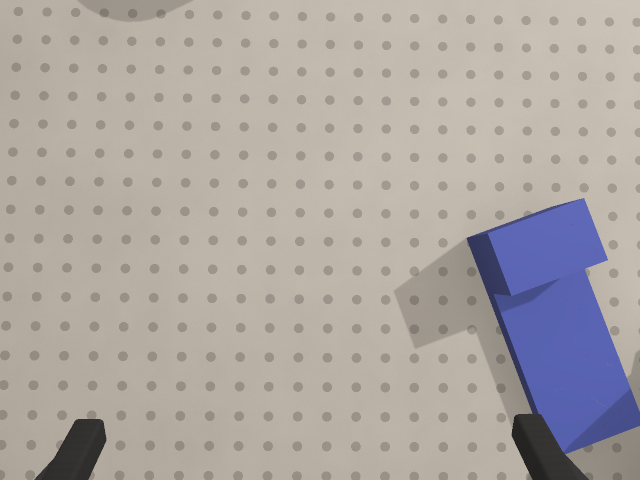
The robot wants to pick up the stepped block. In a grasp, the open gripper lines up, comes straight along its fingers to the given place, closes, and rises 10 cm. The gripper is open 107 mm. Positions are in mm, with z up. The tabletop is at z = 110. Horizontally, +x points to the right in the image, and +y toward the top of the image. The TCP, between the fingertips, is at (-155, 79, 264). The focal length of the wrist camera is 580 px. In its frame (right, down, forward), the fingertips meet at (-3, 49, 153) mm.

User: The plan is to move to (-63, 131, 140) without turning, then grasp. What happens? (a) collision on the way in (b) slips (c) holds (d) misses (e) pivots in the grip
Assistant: c

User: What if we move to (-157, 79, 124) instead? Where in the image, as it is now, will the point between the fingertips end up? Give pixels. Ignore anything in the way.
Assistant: (305, 352)

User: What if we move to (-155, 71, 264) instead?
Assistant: (310, 457)

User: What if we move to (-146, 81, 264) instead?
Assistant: (341, 419)
